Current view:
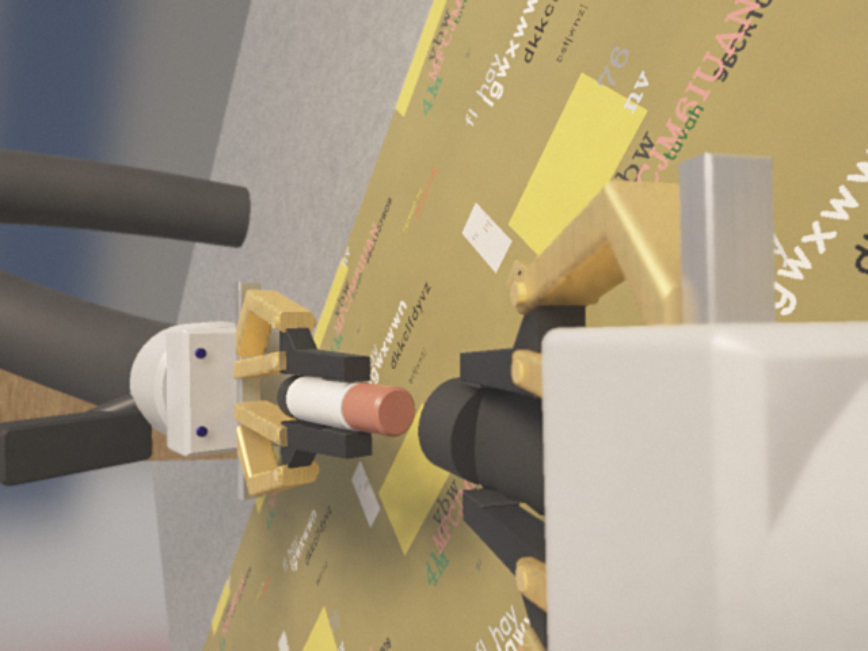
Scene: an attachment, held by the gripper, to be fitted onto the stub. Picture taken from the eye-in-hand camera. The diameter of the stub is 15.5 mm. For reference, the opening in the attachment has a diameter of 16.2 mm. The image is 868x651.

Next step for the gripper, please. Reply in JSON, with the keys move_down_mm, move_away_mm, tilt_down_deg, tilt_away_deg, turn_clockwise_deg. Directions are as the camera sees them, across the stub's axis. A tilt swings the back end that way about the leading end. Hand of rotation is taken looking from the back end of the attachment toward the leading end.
{"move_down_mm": -0.5, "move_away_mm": -5.0, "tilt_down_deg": -7, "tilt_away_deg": -2, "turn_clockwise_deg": 0}
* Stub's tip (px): (396, 412)
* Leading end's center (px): (455, 422)
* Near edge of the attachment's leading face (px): (418, 417)
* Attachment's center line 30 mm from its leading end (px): (531, 451)
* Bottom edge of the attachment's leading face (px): (444, 468)
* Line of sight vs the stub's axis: 34°
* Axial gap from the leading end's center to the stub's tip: 2.3 cm
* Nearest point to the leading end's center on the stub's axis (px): (441, 419)
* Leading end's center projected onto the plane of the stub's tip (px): (409, 415)
